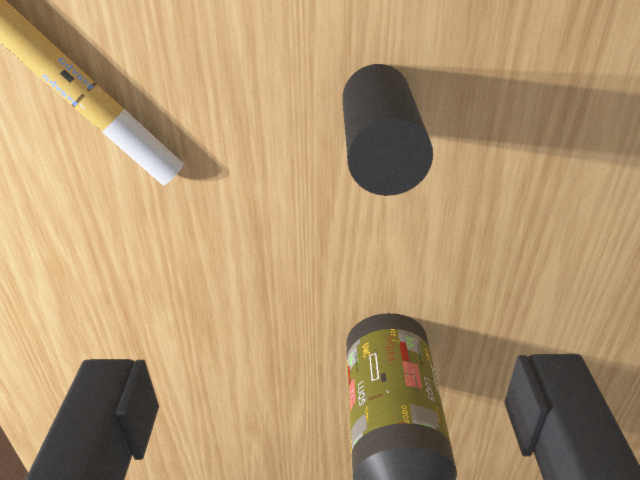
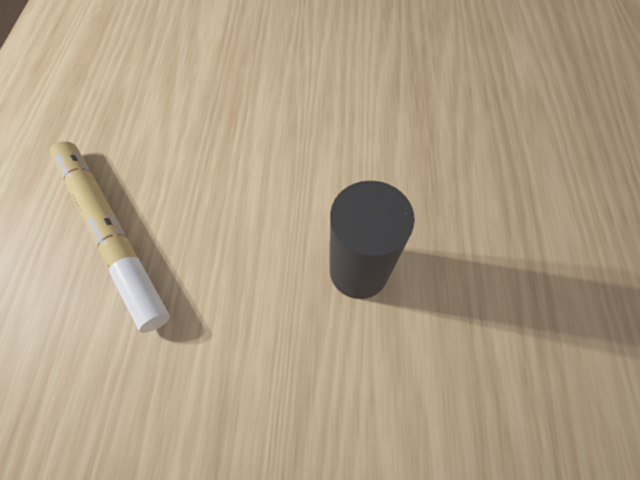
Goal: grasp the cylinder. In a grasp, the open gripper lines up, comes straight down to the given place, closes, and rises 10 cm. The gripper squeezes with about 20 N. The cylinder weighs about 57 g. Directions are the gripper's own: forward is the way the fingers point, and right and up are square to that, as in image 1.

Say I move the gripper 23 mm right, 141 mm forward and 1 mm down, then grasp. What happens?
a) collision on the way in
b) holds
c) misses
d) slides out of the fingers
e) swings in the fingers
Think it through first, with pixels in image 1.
Open fingertips: [286, 134] and [470, 131]
Their height above the table: 39 mm
Way in: clear.
The fingers overlap it by 30 mm from their tips.
Width at the pads: 33 mm
Once gripped, the pads press on it head-on.
Weight: about 57 g
Center of mass: [382, 124], 2 mm horizontally from the middle of where it's gripped
The pads can hold that.
Answer: b
